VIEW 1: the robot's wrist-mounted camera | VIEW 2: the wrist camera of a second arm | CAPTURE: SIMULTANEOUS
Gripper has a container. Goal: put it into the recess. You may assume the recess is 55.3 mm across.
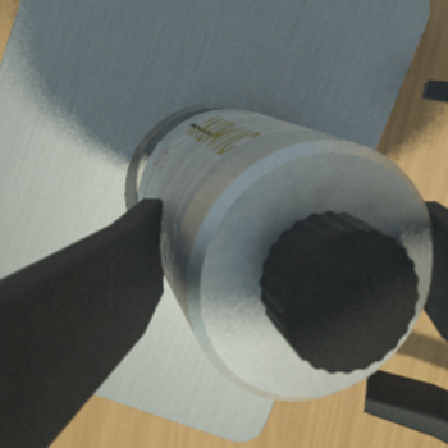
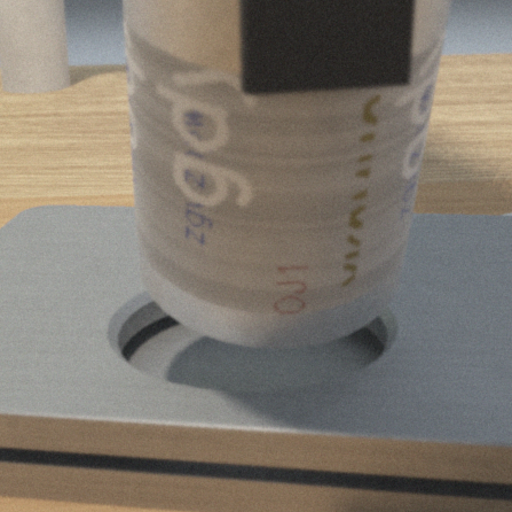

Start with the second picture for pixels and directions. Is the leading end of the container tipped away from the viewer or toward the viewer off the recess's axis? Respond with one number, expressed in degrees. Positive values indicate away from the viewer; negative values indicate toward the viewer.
19
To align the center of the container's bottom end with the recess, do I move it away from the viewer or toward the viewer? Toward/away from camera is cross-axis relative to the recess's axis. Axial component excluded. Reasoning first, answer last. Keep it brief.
The second picture: leading end at x=268, y=262, recess at x=251, y=321
The first picture: leading end at x=226, y=196, recess at x=218, y=195
Let g be the gap along the axis, d the offset away from the second picture's camera, and s the offset to the right in the second picture
s ≈ 3.7 mm
In the second picture it looks 11.6 mm out along the axis: 0.91 g + 0.41 d = 11.6
In the first picture it looks 2.1 mm across the axis (right is positive): -0.99 d - 0.13 s = 2.1
Solving: g = 13.9 mm, d = -2.6 mm
Final answer: Away
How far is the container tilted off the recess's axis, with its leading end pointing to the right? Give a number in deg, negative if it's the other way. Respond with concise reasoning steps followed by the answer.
Leading end at x=268, y=262
30 mm back along its center line: x=276, y=132
If it were straight, that would be at x=266, y=111
The difference has a component of 8.9 px to the right
At about 5.51 px/mm, that's 8.9 / 5.51 = 1.6 mm
Its tail end leans asin(1.6 / 30) = 3° that way, so its leading end points to the left
Final answer: -3
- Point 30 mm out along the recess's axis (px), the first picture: x=209, y=220
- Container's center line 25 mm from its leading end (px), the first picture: x=252, y=218
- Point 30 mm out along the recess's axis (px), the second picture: x=248, y=180
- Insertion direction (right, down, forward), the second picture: [0.03, 0.94, 0.35]
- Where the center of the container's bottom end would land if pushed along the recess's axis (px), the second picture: x=269, y=326
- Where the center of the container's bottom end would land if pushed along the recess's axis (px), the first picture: x=229, y=186
